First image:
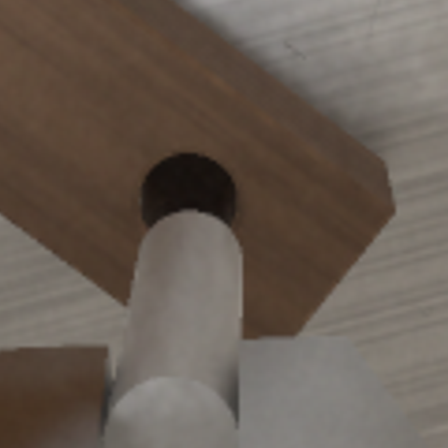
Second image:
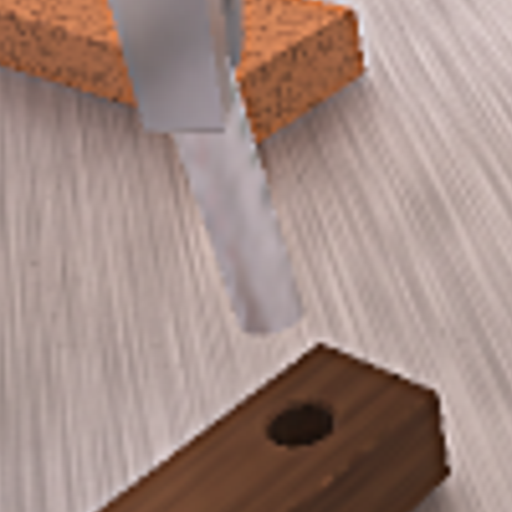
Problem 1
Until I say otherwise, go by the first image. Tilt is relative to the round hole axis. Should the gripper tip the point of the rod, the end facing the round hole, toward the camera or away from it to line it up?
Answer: Toward the camera
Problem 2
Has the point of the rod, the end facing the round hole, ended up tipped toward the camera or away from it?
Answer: Away from it
